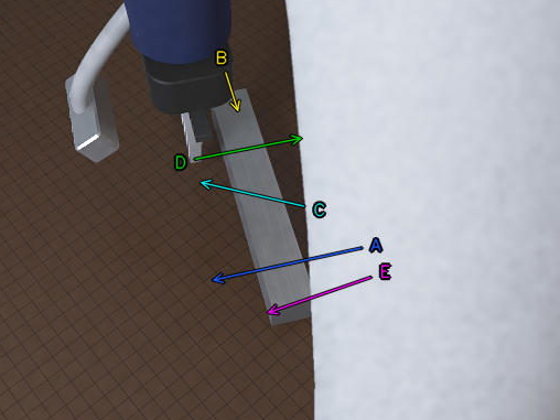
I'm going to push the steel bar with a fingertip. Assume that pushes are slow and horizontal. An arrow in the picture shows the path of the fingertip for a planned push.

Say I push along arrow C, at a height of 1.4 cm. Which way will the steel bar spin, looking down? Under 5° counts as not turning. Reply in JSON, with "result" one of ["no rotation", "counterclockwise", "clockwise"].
{"result": "no rotation"}
